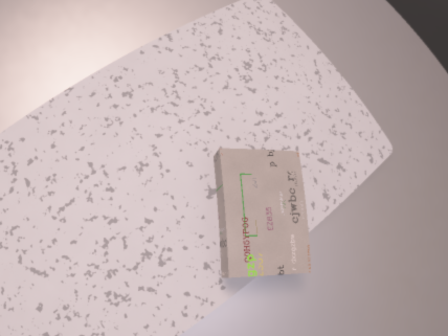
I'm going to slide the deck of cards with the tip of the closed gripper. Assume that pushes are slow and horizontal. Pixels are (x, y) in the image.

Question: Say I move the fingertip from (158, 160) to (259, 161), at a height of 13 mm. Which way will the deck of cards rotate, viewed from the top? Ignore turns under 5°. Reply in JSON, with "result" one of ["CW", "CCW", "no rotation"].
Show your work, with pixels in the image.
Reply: In the image, it goes mostly right.
The center of mass is at (263, 212).
The push's line passes above the center of mass.
Pushing right, above the center of mass, turns it clockwise.
Answer: {"result": "CW"}
